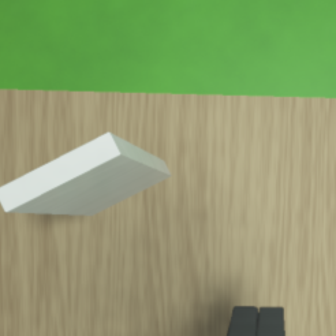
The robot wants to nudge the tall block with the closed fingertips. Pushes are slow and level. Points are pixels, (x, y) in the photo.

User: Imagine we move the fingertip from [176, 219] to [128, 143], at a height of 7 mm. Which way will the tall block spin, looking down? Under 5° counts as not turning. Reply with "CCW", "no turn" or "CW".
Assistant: CCW
